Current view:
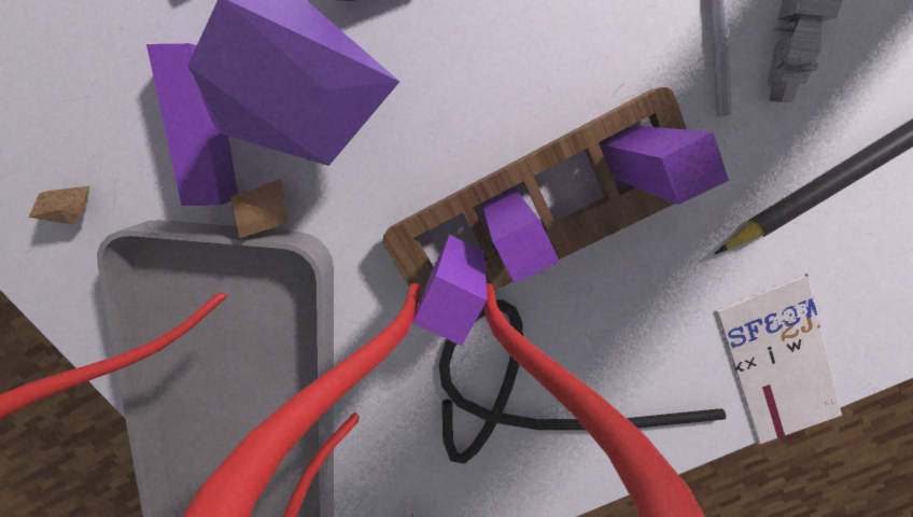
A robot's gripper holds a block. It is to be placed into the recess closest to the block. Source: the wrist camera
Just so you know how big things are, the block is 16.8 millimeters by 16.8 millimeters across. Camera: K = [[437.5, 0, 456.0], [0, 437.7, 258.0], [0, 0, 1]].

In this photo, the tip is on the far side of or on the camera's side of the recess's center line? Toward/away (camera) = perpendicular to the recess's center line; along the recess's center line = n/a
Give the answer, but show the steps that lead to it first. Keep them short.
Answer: Tip at x=458, y=259, recess at x=450, y=249
Gap along the axis ≈ 4.0 mm
Pushed straight in, it lands at x=458, y=257
Its miss has a component of 7.4 px away from the camera
Scale that way ≈ 2.13 px/mm
Offset = 7.4 / 2.13 = 3.5 mm
Answer: Far side

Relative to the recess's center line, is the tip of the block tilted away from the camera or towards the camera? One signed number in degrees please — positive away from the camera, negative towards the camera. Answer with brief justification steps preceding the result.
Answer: Tip at x=458, y=259
50 mm back along its center line: x=451, y=297
If it were straight, that would be at x=459, y=308
The difference has a component of 10.5 px towards the camera
At about 2.78 px/mm, that's 10.5 / 2.78 = 3.8 mm
Its back end leans asin(3.8 / 50) = 4° that way, so its tip points away from the camera
Answer: 4

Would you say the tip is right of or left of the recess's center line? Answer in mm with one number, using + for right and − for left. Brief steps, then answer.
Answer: Tip at x=458, y=259, recess at x=450, y=249
Gap along the axis ≈ 4.0 mm
Pushed straight in, it lands at x=458, y=257
Its miss has a component of 7.6 px right
Scale that way ≈ 2.24 px/mm
Offset = 7.6 / 2.24 = 3.4 mm
Answer: 3.4

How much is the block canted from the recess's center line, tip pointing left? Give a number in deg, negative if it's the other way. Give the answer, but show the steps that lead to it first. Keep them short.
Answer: Tip at x=458, y=259
50 mm back along its center line: x=451, y=297
If it were straight, that would be at x=459, y=308
The difference has a component of 7.4 px left
At about 3.03 px/mm, that's 7.4 / 3.03 = 2.4 mm
Its back end leans asin(2.4 / 50) = 3° that way, so its tip points right
Answer: -3

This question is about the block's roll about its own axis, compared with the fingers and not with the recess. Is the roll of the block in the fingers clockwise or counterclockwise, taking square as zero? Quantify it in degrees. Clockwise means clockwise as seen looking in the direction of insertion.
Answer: 26 deg clockwise
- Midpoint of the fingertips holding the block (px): x=451, y=289
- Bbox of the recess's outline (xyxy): [412, 212, 488, 284]
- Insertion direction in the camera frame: [0.00, -0.32, 0.95]
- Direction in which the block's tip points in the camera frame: [0.05, -0.24, 0.97]
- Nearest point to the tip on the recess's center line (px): x=450, y=252
